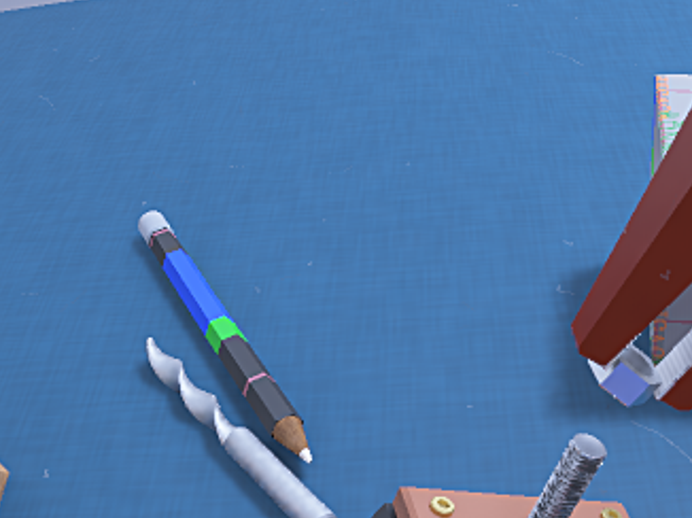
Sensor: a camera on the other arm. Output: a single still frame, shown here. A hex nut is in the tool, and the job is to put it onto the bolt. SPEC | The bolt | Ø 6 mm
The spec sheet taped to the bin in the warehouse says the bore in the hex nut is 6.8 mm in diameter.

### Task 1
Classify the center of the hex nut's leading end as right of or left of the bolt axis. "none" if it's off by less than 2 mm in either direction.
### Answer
none
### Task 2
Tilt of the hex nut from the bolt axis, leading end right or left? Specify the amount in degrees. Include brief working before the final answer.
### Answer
Leading end at (614, 383)
10 mm back along its center line: (657, 337)
If it were straight, that would be at (643, 331)
The difference has a component of 15.1 px right
At about 6.7 px/mm, that's 15.1 / 6.7 = 2.3 mm
Its tail end leans asin(2.3 / 10) = 13° that way, so its leading end points left
=> left, 13°
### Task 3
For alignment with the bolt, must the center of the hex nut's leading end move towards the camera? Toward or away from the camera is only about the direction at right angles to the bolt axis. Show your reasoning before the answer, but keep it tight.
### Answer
Leading end at (614, 383), bolt at (590, 445)
Gap along the axis ≈ 9.0 mm
Pushed straight on, it lands at (589, 427)
Its miss has a component of 14.9 px away from the camera
Scale that way ≈ 3.33 px/mm
Offset = 14.9 / 3.33 = 4.5 mm
=> yes
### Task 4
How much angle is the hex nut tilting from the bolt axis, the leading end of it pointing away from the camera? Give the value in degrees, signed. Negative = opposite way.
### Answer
-7
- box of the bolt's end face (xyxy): [572, 432, 607, 458]
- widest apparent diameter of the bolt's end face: 38 px
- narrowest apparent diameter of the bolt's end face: 20 px
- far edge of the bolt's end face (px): (594, 436)
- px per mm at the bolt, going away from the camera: 3.4
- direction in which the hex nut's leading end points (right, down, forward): [-0.62, 0.70, 0.35]
